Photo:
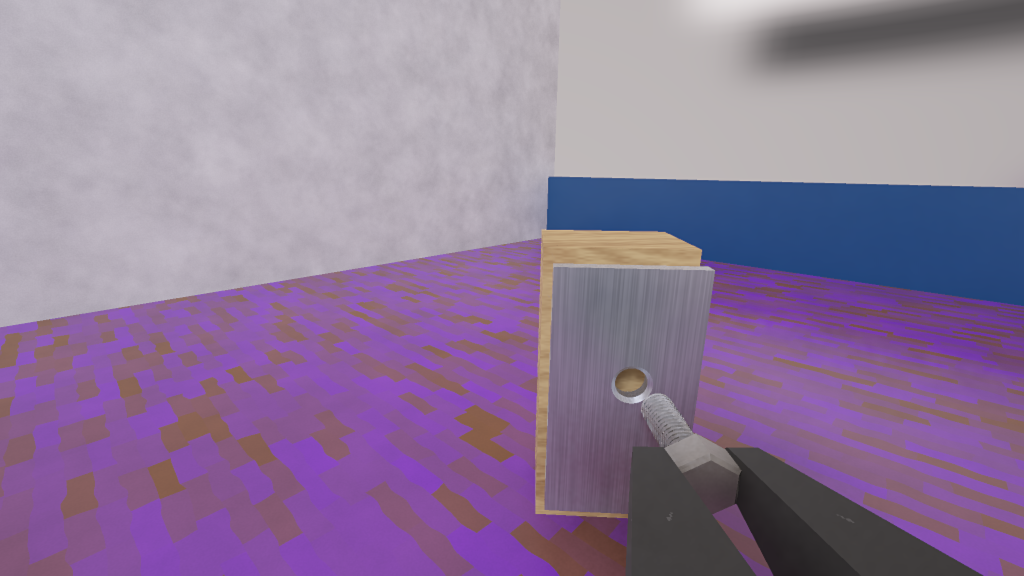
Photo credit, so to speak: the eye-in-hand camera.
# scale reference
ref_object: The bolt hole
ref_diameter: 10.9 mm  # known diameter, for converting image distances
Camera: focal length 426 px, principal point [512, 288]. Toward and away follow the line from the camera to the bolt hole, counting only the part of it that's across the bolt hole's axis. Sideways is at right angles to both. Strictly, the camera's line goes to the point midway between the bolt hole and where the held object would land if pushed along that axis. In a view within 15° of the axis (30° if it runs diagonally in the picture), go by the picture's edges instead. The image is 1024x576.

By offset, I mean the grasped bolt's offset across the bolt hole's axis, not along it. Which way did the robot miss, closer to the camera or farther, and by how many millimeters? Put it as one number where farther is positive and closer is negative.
+4.4 mm
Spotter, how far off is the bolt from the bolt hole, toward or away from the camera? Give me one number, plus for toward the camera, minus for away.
-4.4 mm
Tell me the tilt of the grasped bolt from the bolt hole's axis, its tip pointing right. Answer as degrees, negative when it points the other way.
-3
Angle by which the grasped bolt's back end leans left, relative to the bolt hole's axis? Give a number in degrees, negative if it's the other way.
-3
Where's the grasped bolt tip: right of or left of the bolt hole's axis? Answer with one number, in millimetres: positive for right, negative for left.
3.9
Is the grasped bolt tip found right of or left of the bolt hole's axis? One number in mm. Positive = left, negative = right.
-3.9
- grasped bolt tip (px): [656, 406]
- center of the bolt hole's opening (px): [632, 385]
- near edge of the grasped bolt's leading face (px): [650, 394]
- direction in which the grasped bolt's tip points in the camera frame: [0.01, -0.25, 0.97]
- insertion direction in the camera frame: [0.05, -0.27, 0.96]
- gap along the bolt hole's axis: 9.8 mm
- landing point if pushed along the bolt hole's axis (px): [648, 391]
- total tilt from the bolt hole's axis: 3°
